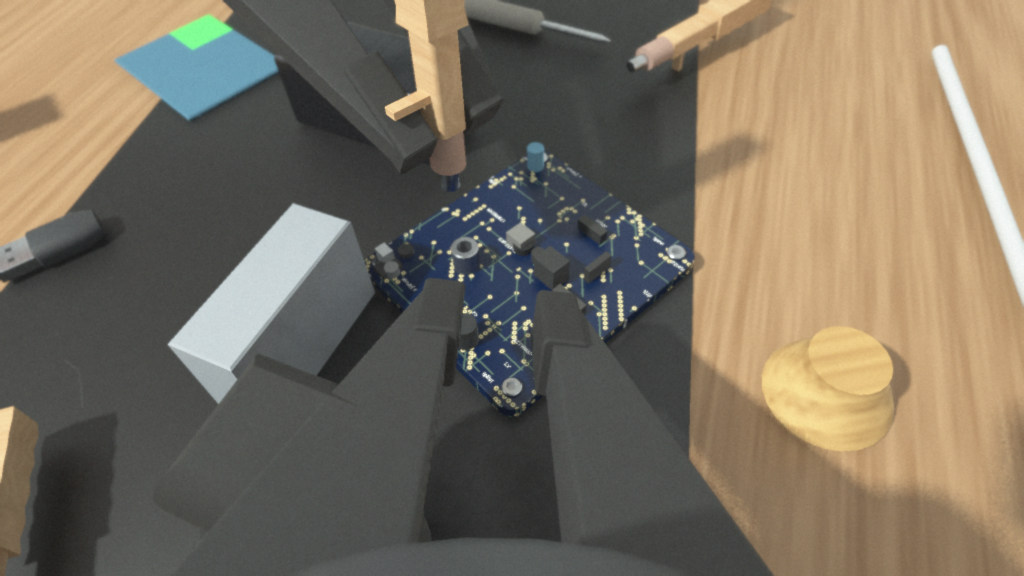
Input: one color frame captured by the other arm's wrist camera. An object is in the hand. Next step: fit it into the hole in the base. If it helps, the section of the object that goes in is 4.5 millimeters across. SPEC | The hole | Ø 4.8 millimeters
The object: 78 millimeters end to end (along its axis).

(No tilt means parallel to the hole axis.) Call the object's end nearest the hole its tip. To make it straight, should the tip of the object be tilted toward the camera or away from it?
The tip should be tilted 3° away from the camera.

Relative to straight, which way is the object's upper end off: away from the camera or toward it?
Its upper end is off away from the camera.

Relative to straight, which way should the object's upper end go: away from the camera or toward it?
Its upper end should go toward the camera.

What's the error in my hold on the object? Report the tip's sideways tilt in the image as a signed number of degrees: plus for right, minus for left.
-2°

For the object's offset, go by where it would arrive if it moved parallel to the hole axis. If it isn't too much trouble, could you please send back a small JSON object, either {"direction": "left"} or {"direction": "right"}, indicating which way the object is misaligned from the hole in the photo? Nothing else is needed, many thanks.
{"direction": "left"}

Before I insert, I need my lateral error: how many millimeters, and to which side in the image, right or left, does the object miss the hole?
1 mm, left

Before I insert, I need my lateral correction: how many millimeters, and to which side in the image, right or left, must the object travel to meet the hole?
1 mm, right

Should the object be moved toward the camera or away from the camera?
away from the camera

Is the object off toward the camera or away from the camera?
toward the camera
